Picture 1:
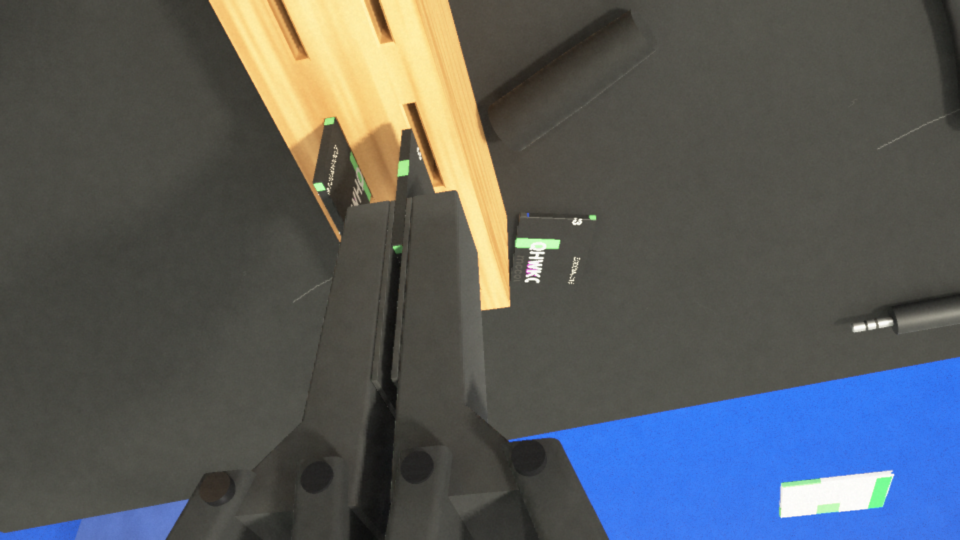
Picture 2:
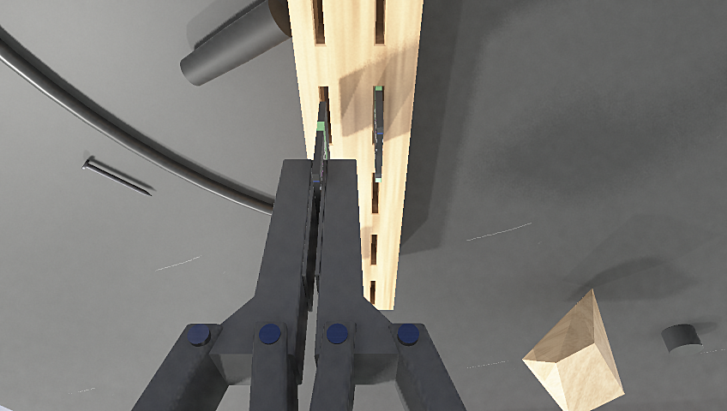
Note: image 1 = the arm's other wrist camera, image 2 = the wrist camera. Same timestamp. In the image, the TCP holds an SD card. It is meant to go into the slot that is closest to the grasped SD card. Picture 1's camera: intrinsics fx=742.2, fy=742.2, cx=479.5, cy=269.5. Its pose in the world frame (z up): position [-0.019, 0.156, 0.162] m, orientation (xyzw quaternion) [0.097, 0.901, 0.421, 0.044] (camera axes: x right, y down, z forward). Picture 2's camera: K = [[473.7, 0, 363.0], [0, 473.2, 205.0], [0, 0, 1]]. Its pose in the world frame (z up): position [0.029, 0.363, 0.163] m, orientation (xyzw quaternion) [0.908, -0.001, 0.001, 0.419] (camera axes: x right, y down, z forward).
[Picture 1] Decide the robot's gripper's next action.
It's lined up and straight, so slide it straight in.
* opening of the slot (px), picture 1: (423, 148)
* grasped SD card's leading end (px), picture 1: (422, 170)
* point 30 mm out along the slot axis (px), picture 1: (417, 250)
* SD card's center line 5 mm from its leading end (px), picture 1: (421, 186)
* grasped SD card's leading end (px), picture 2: (325, 130)
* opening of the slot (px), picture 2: (326, 117)
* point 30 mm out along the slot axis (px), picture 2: (321, 181)
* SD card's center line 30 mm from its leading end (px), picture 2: (319, 198)
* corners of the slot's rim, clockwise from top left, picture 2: (319, 87), (328, 87), (332, 144), (324, 144)
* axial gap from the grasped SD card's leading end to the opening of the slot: 7.0 mm
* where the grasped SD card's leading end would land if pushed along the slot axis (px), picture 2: (326, 117)
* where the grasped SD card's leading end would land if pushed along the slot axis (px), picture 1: (424, 149)
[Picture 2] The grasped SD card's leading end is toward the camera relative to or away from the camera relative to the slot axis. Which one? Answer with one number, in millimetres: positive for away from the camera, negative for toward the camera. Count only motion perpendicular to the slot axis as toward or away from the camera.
-0.1
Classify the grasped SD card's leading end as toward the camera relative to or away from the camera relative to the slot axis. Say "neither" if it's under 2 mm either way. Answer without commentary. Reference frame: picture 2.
neither
